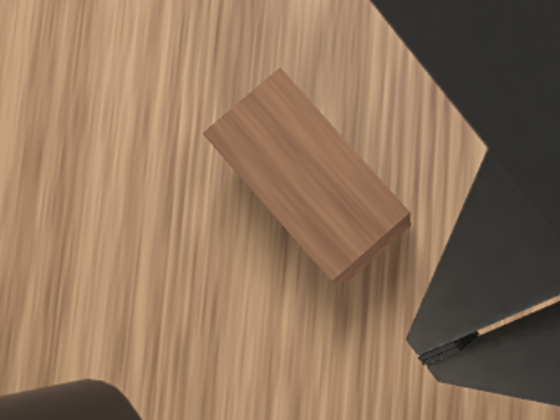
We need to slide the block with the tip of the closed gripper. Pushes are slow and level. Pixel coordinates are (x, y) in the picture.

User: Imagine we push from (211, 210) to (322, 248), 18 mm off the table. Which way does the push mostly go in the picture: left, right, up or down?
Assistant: right

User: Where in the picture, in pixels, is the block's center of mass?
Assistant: (315, 183)

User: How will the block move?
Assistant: It slides, and turns counterclockwise by about 5° (seen from above).
